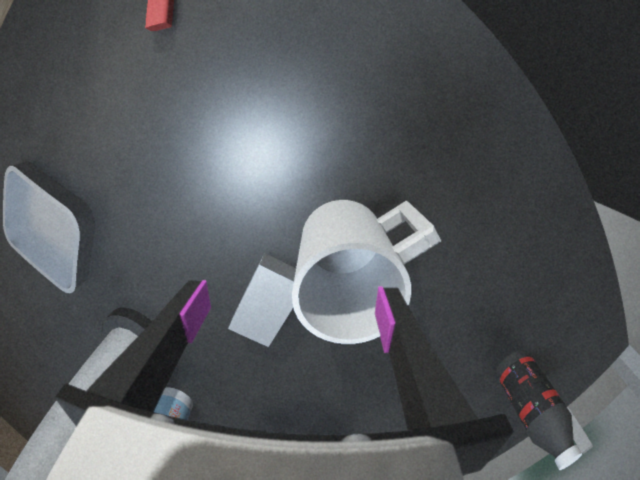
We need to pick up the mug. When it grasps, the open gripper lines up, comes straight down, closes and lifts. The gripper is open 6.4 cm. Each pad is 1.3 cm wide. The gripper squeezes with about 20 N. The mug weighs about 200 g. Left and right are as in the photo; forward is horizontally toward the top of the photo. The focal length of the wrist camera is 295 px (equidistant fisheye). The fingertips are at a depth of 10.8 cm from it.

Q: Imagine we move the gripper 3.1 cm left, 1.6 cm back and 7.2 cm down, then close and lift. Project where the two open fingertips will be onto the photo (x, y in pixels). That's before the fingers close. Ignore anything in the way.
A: (206, 255) and (304, 258)

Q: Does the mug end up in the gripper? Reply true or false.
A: false
